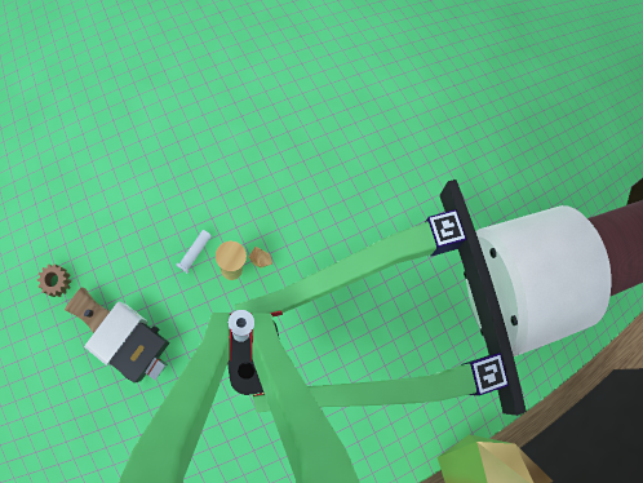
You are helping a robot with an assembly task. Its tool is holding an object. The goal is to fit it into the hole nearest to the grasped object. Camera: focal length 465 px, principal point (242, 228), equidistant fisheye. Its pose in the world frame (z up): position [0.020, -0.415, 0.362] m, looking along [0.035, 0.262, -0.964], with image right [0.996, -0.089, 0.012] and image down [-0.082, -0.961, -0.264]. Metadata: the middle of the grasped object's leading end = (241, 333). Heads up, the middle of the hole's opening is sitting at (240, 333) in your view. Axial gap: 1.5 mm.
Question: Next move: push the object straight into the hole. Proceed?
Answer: Yes. It's lined up and straight, so push it straight in.
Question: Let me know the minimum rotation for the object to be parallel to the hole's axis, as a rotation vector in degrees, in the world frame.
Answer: [0, 0, 0]
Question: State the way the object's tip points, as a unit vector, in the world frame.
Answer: [0.00, -0.09, -1.00]
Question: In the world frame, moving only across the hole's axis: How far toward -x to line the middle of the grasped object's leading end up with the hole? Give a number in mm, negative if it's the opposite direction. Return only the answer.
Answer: 0
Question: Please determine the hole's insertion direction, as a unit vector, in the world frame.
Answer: [0.00, -0.09, -1.00]
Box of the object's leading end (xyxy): [232, 325, 249, 341]
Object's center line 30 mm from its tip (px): (241, 323)
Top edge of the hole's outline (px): (240, 325)
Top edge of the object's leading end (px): (241, 325)
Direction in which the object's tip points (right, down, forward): [-0.01, 0.35, 0.94]
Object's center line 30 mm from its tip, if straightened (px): (241, 323)
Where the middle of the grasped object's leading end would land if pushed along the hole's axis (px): (241, 333)
